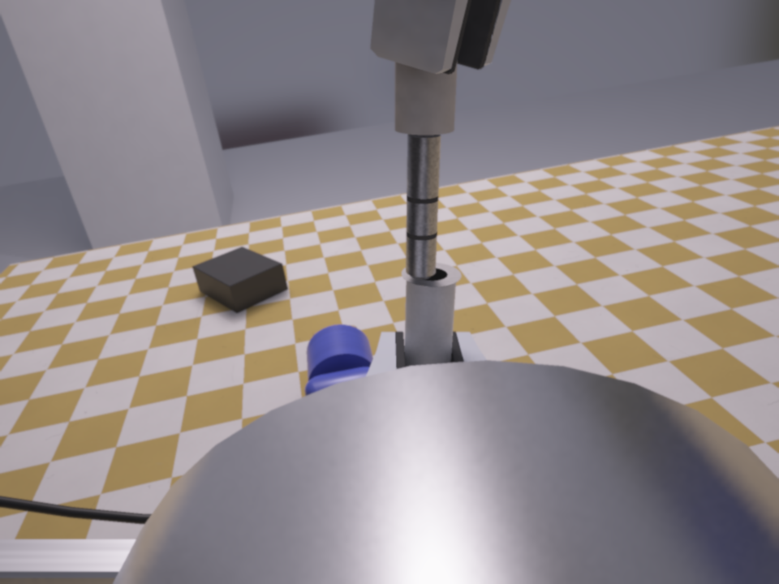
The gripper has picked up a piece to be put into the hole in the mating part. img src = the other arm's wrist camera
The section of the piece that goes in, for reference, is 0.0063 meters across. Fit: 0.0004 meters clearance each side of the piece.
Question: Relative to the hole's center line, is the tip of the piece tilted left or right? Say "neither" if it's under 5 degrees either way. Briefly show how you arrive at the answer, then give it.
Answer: Tip at [420, 275]
30 mm back along its center line: [424, 129]
If it were straight, that would be at [425, 130]
The difference has a component of 1.5 px left
At about 5.31 px/mm, that's 1.5 / 5.31 = 0.3 mm
Its rear end leans asin(0.3 / 30) = 1° that way, so its tip points right
So: neither
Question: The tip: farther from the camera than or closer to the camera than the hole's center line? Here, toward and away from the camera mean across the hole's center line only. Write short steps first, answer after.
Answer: Tip at [420, 275], hole at [431, 274]
Gap along the axis ≈ 1.1 mm
Pushed straight in, it lands at [420, 279]
Its miss has a component of 6.2 px closer to the camera
Scale that way ≈ 1.93 px/mm
Offset = 6.2 / 1.93 = 3.2 mm
So: closer
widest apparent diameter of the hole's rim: 33 px
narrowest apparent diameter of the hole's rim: 13 px
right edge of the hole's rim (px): [447, 274]
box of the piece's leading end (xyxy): [410, 271, 431, 279]
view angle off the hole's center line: 66 degrees
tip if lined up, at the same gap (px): [431, 269]
